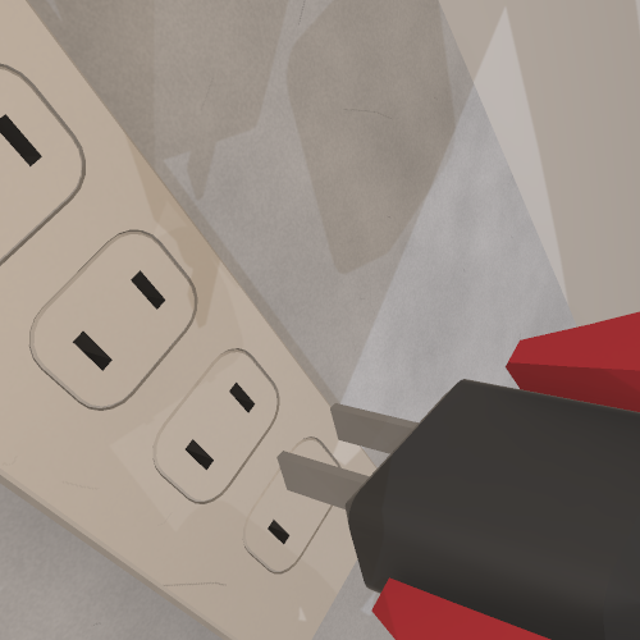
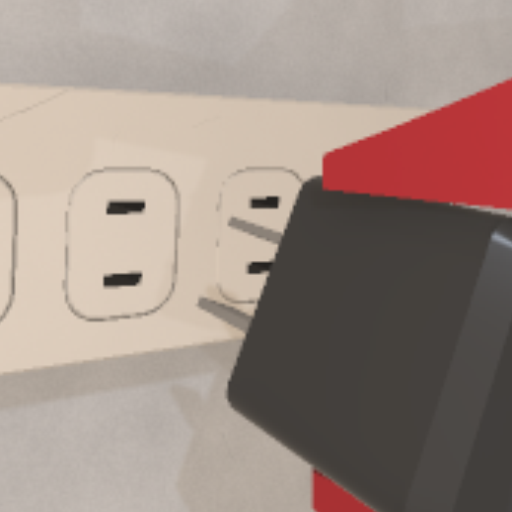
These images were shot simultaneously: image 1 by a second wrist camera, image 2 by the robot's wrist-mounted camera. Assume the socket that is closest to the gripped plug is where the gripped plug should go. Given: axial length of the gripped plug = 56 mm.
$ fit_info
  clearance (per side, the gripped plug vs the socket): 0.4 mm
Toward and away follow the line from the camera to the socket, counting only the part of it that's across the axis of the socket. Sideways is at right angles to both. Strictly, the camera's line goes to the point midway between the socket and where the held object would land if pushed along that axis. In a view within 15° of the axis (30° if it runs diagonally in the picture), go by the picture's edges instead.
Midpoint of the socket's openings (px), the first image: [221, 425]
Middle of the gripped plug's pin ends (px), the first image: [310, 444]
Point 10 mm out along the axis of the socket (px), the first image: [259, 439]
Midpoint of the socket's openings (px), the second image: [124, 243]
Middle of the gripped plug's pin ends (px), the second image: [229, 265]
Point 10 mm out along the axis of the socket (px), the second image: [149, 252]
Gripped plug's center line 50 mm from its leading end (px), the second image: [477, 373]
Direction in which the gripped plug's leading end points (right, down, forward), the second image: [-0.57, -0.06, 0.82]
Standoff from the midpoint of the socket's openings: 26 mm
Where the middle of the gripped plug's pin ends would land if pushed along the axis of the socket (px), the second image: [154, 241]
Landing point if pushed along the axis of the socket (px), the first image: [204, 407]

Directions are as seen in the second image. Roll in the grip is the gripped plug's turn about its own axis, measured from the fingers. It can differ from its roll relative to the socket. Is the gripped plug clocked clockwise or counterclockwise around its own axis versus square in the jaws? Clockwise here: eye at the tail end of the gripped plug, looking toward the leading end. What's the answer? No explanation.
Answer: Clockwise

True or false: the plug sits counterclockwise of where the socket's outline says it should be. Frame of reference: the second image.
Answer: False.

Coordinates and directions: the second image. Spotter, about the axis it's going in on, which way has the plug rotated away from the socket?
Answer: Clockwise

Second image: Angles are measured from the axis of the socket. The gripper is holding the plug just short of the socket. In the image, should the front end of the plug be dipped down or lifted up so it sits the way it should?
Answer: down

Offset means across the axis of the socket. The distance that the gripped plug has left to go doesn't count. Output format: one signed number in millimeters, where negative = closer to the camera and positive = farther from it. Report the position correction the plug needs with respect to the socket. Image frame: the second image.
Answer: -5

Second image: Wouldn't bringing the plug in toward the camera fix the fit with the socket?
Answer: Yes
